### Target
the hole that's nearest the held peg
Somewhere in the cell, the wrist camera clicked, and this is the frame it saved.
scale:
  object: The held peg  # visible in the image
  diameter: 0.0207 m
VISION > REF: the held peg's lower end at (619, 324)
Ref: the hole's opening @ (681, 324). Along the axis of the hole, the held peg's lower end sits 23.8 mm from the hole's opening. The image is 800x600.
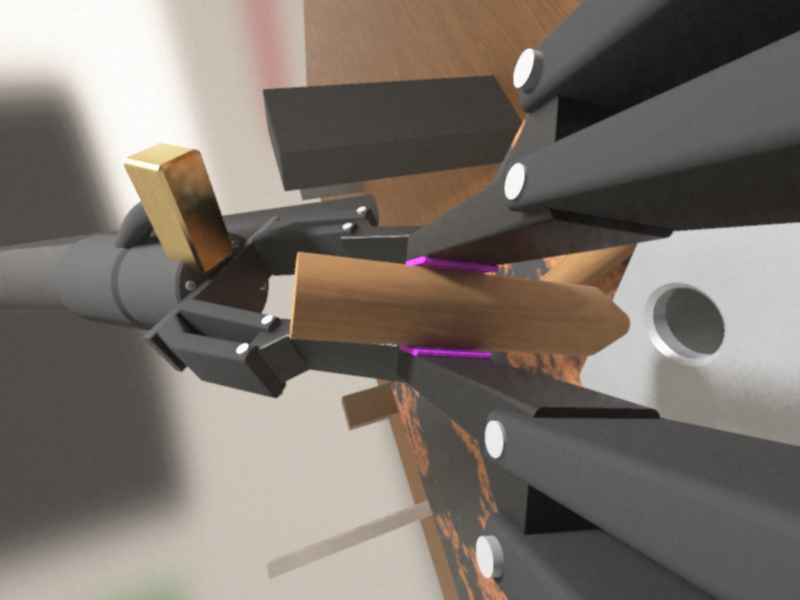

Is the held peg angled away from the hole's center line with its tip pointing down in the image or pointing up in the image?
down
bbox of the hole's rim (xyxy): [648, 288, 719, 360]
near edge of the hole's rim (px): (716, 315)
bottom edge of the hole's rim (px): (697, 360)
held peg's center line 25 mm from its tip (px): (549, 317)
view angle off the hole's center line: 41.0 deg
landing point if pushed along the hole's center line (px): (677, 307)
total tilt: 17.2 deg
